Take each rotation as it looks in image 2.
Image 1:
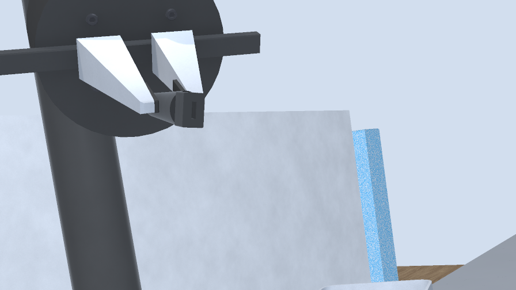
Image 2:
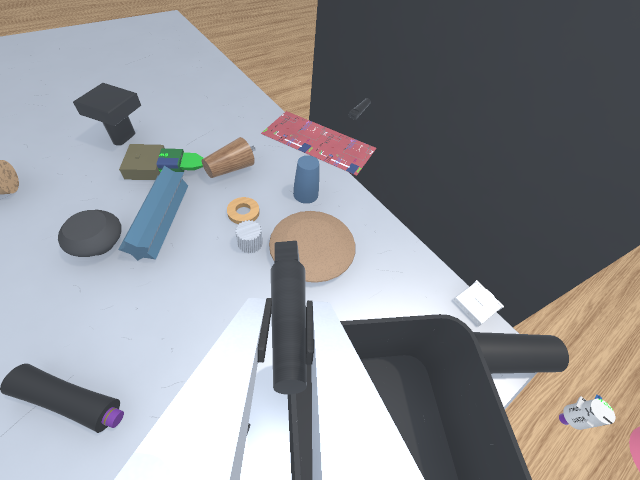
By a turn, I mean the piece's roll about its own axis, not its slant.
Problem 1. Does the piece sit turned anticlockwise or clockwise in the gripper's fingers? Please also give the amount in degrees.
Anticlockwise, 9°

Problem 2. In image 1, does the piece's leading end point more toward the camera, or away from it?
Toward

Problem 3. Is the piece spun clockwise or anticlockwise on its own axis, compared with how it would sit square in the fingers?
Anticlockwise
